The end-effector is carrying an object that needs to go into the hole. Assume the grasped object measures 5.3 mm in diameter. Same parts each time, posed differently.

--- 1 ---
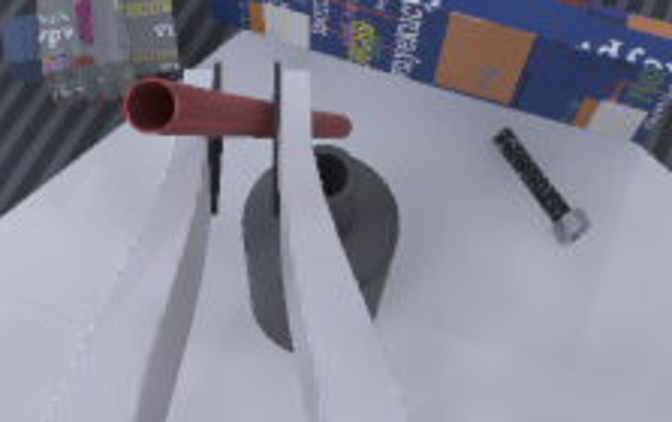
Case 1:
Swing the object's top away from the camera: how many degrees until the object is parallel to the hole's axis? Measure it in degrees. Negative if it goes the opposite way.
22.1

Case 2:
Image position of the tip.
[339, 127]

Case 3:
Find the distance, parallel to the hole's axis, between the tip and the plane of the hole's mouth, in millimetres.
20.2 mm

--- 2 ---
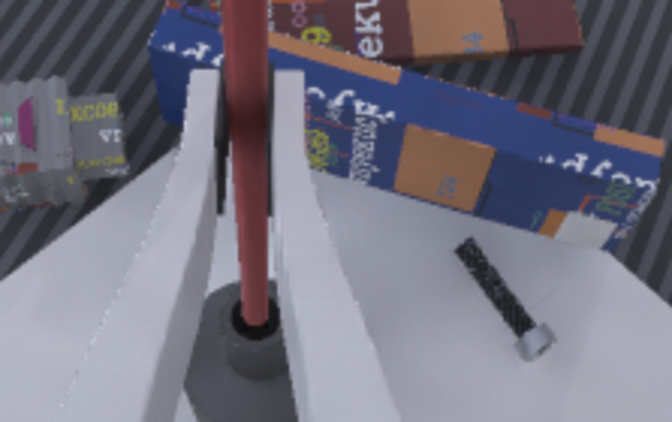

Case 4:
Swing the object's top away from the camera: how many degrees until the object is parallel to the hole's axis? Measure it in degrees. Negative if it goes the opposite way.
-0.1

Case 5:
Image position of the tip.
[255, 313]

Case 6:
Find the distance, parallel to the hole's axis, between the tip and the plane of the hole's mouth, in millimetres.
Unclear at this size: probably 0 to 19 mm. A closer look would help.

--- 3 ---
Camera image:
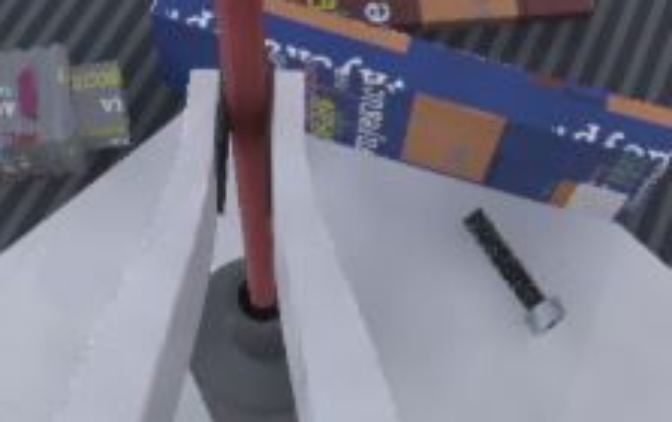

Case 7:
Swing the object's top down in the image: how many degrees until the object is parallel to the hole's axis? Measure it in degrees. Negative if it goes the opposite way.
0.0

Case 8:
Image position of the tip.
[263, 295]

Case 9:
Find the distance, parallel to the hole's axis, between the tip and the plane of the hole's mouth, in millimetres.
Unclear from nearly end-on: probably 0 to 10 mm. A side view would help.

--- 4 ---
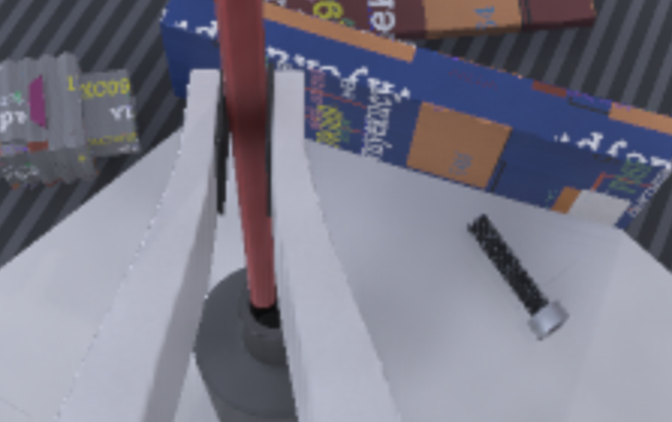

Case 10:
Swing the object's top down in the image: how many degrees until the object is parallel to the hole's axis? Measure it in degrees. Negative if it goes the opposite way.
0.0

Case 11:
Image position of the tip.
[263, 295]

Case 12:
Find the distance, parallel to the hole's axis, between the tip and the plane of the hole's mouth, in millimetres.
Unclear from nearly end-on: probably 0 to 16 mm. A side view would help.

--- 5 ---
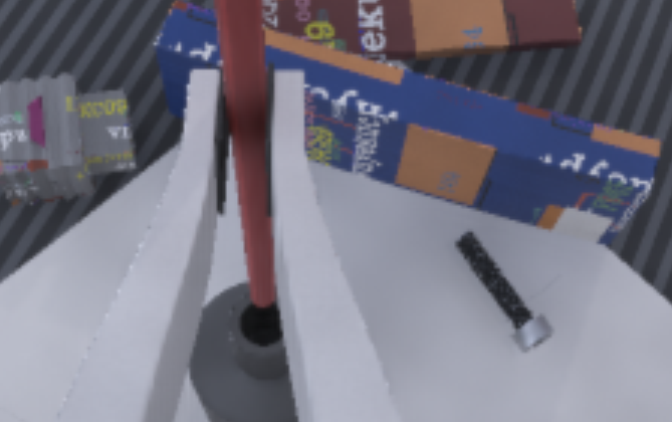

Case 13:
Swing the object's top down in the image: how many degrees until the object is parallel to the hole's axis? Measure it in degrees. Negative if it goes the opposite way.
-0.1

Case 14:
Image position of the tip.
[263, 294]

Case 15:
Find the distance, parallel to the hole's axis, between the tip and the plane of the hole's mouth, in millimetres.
Unclear from nearly end-on: probably 1 to 30 mm. A side view would help.

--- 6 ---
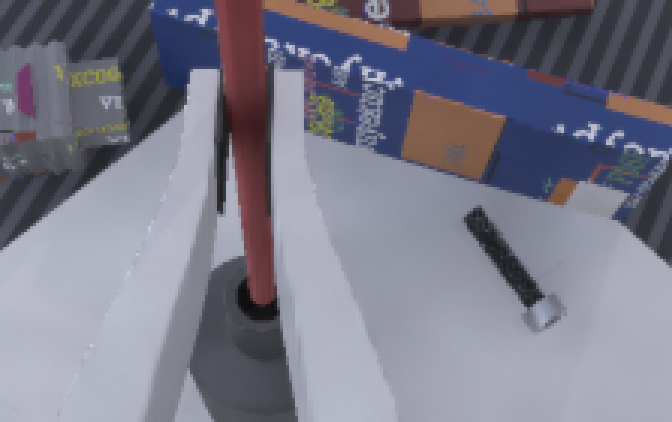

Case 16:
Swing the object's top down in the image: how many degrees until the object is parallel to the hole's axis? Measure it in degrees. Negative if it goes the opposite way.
0.0

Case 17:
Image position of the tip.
[263, 293]

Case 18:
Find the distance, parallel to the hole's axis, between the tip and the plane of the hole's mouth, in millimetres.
Unclear from nearly end-on: probably 0 to 10 mm. A side view would help.

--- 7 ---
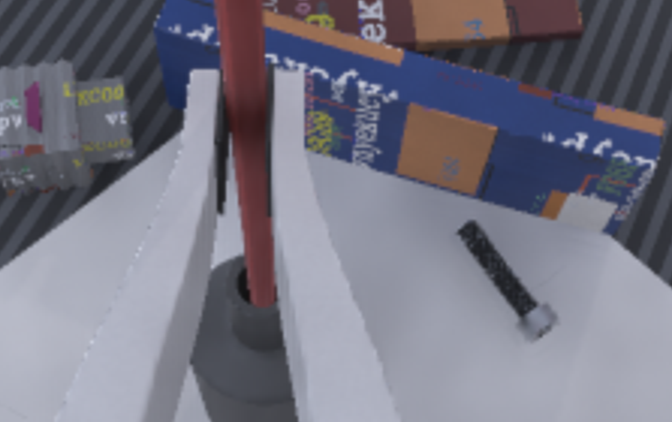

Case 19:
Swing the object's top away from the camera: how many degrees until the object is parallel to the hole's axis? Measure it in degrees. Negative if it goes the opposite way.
2.9

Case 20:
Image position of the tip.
[263, 295]

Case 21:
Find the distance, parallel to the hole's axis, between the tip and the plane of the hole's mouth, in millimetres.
10.4 mm

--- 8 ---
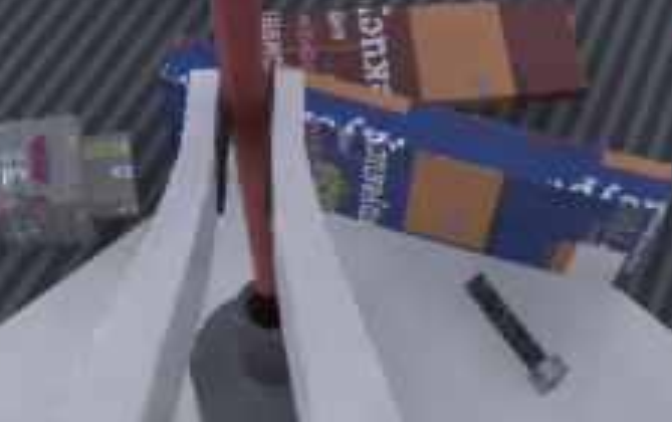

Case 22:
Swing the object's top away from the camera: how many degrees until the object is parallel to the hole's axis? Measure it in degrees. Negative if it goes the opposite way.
10.3

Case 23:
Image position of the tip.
[268, 283]

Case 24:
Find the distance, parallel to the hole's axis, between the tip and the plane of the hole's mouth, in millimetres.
9.9 mm
